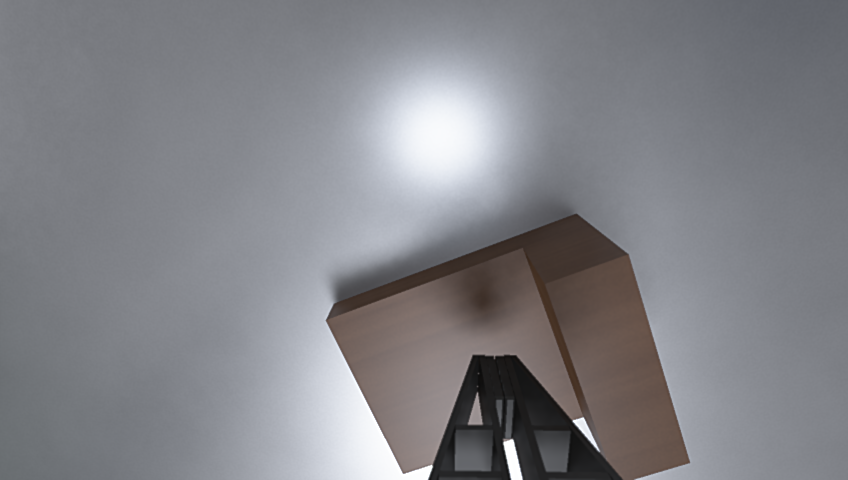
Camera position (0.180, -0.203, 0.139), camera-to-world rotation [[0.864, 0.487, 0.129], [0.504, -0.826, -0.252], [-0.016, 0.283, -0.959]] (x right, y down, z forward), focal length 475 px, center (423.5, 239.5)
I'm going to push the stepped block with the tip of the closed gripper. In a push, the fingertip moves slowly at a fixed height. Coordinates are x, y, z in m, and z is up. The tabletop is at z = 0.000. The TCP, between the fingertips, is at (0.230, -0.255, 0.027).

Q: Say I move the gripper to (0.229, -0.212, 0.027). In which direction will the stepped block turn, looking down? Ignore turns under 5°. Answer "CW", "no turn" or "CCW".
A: CW
